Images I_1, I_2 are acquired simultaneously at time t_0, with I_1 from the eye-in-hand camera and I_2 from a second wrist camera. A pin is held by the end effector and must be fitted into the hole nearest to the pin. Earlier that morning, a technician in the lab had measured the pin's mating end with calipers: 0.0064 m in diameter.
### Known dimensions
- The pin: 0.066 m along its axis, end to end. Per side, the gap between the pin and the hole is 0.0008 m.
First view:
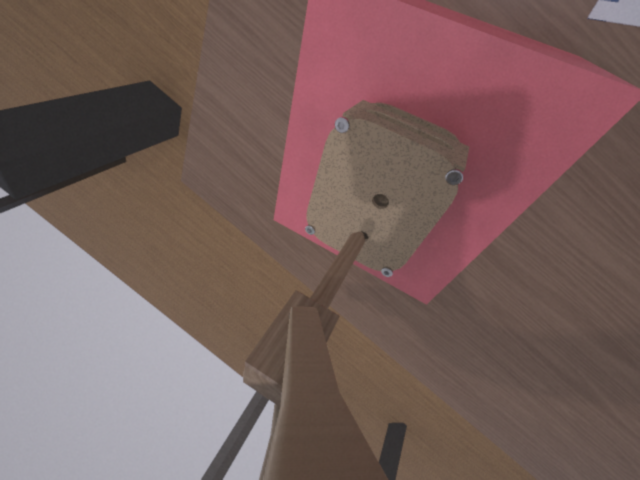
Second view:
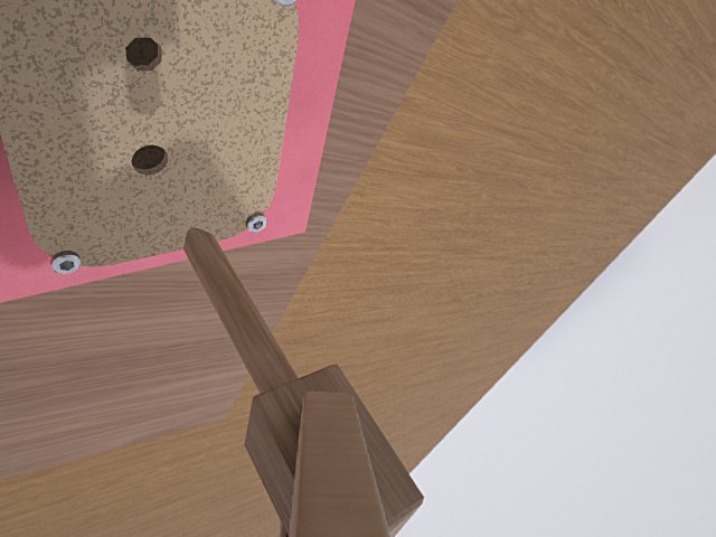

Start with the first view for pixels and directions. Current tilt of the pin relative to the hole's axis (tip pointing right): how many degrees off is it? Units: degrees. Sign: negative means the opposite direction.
0
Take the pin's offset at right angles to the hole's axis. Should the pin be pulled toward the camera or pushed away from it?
pulled
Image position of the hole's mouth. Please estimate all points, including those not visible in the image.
(380, 201)
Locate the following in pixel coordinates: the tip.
(360, 233)
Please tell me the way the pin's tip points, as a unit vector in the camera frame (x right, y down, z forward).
[0.44, -0.58, 0.69]
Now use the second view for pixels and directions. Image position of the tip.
(192, 231)
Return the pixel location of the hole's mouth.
(150, 160)
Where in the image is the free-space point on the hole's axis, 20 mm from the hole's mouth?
(180, 214)
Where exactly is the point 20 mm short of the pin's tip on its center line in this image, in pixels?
(232, 303)
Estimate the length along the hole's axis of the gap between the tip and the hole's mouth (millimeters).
26.3
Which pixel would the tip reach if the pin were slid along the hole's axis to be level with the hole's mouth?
(150, 157)
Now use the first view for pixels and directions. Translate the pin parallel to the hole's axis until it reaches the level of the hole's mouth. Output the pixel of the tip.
(379, 202)
